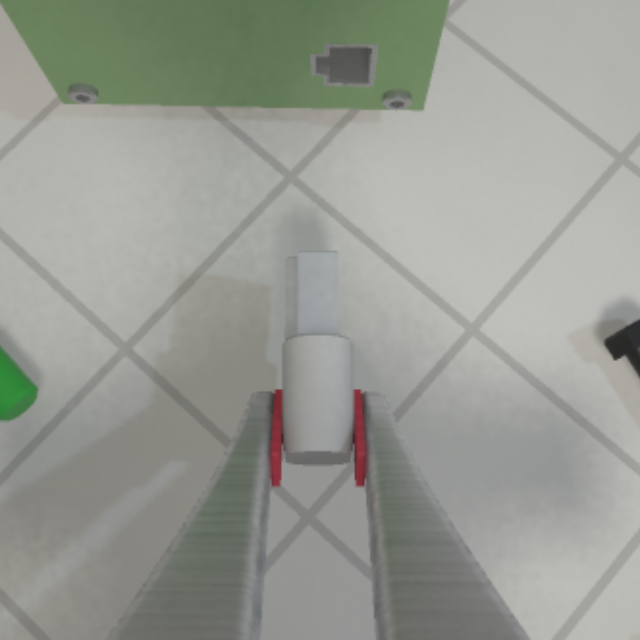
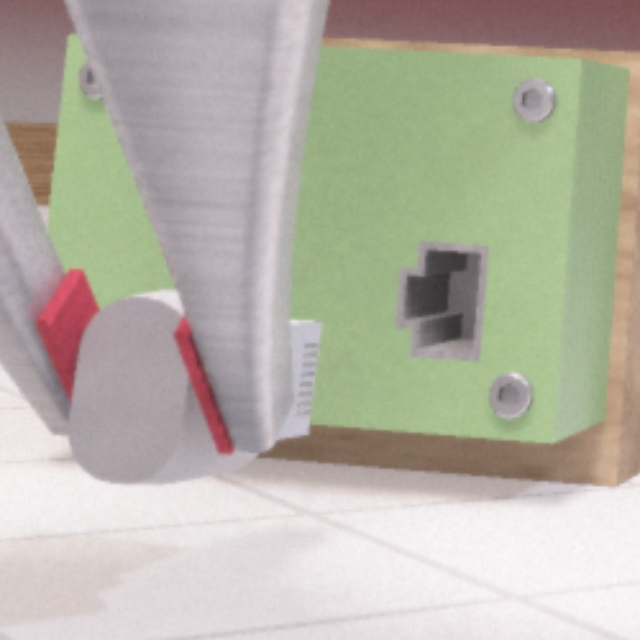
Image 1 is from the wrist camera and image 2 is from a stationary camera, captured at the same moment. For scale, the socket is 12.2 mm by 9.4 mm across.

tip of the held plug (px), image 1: [318, 262]
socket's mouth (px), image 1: [349, 65]
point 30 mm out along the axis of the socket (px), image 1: [346, 228]
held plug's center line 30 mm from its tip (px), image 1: [318, 435]
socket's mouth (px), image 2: [449, 300]
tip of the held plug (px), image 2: [286, 375]
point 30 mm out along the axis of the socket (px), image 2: [349, 319]
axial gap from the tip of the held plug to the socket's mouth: 34.1 mm
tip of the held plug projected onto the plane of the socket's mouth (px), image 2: [409, 347]
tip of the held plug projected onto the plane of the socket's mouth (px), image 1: [322, 82]
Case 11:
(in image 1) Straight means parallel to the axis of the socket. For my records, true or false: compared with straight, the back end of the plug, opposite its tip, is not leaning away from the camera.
True
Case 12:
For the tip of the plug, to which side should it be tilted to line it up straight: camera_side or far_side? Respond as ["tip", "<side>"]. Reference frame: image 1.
["tip", "camera_side"]
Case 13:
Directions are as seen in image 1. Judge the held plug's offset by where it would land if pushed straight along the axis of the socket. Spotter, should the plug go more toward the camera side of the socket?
Yes
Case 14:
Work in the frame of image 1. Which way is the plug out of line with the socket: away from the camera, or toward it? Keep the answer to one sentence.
It is out of line away from the camera.
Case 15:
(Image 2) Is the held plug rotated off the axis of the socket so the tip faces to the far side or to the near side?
far side
